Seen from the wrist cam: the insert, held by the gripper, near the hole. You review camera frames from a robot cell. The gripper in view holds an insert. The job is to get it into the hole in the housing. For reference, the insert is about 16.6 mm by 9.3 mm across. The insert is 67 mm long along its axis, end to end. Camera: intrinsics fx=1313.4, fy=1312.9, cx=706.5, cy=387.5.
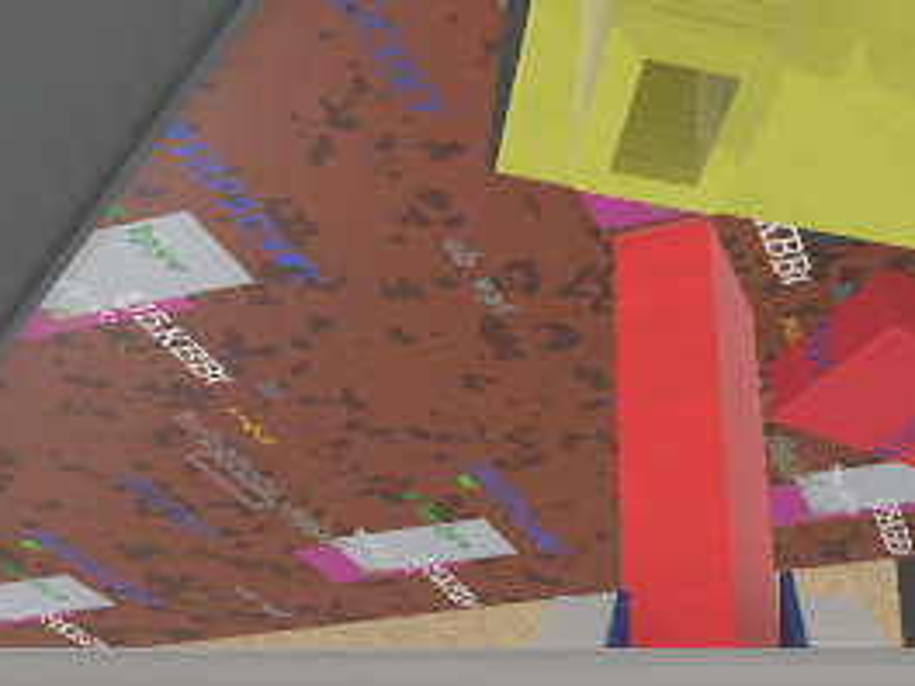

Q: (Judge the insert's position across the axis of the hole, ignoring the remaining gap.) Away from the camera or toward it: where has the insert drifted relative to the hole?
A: Away from it
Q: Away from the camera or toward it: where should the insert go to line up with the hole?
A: Toward it
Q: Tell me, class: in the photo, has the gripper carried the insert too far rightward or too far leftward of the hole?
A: It has carried it too far rightward.
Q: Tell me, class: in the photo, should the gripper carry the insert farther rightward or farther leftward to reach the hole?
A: It should carry it farther leftward.
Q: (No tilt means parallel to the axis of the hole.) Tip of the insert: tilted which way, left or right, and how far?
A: 3.1° to the left
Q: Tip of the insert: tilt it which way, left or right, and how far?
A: 3.1° to the right
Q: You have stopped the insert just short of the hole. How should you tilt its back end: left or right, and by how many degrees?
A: Left, 3.1°
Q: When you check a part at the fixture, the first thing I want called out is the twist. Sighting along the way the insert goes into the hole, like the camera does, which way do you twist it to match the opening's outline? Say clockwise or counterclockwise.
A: clockwise
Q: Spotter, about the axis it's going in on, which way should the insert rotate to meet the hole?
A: Clockwise
